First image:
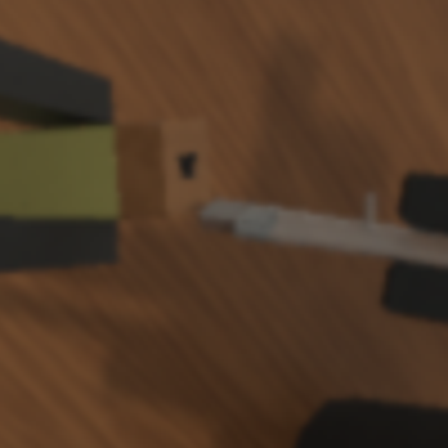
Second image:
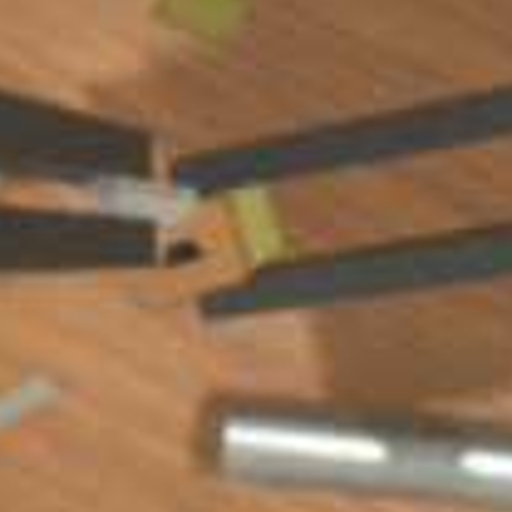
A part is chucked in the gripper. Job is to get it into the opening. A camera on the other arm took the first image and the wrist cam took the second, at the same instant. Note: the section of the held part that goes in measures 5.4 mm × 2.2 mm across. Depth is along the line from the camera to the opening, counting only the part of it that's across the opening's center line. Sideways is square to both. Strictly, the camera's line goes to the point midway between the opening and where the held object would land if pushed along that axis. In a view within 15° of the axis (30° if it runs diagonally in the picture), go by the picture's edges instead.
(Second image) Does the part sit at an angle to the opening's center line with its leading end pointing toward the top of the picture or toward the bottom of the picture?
down
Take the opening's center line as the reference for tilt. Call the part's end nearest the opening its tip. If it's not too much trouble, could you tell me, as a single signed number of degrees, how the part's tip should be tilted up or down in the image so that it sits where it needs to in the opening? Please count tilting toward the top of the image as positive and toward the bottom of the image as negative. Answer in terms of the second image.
+8.6°
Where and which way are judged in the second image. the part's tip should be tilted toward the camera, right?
yes
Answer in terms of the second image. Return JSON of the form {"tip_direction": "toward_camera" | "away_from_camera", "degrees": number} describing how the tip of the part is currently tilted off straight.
{"tip_direction": "away_from_camera", "degrees": 4.8}
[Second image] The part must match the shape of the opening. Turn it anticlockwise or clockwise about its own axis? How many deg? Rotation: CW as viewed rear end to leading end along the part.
Hard to tell from this view: somewhere between 35.0° clockwise and 4.0° clockwise. I'd look again from closer, or from another side.
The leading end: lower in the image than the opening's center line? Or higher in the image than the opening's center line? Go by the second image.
higher
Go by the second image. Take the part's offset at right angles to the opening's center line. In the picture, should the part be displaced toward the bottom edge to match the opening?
Yes
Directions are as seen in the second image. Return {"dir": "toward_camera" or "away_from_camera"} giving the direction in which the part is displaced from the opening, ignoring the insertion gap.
{"dir": "toward_camera"}
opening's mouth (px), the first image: [187, 166]
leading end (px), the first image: [206, 215]
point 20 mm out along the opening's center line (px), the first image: [350, 157]
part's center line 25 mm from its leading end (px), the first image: [414, 246]
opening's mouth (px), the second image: [181, 253]
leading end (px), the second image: [181, 208]
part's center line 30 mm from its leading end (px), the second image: [110, 199]
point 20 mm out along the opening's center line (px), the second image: [137, 281]
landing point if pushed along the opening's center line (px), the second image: [188, 205]
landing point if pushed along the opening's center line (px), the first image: [181, 216]
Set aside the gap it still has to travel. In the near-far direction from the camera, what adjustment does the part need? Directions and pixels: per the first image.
Move it farther from the camera.
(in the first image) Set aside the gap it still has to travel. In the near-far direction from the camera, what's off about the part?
It's too near the camera.
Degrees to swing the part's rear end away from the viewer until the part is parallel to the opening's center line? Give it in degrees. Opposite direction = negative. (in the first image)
2.3
